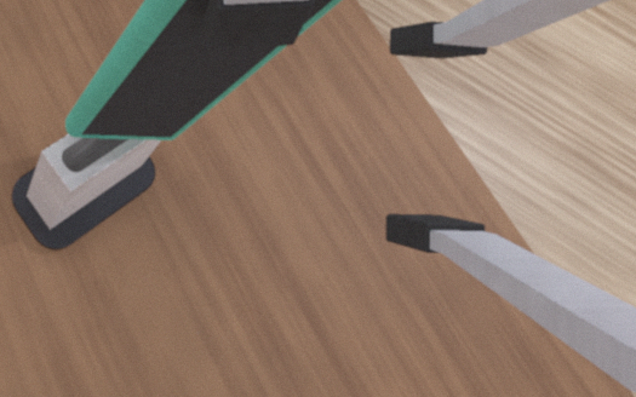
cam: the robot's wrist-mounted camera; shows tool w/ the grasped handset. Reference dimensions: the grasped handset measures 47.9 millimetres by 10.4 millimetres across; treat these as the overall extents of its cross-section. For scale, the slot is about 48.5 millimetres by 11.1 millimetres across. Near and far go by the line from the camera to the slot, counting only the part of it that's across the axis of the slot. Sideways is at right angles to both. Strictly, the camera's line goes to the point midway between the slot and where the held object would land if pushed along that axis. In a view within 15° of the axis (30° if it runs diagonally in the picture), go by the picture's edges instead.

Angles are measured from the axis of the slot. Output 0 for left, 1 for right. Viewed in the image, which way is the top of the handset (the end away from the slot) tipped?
1

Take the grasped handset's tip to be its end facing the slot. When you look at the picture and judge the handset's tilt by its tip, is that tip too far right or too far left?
The tip is too far left.

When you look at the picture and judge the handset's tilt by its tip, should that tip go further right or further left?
The tip should go further right.

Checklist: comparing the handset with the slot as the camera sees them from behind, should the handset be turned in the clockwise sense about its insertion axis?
No

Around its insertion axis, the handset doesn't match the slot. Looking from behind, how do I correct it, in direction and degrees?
Counter-clockwise by 33°

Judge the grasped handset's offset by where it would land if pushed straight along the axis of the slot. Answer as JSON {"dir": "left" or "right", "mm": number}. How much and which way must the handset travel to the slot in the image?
{"dir": "left", "mm": 1.9}

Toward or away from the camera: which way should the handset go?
Toward the camera

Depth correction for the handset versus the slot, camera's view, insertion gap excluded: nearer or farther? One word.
nearer

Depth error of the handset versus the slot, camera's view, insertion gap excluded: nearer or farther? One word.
farther
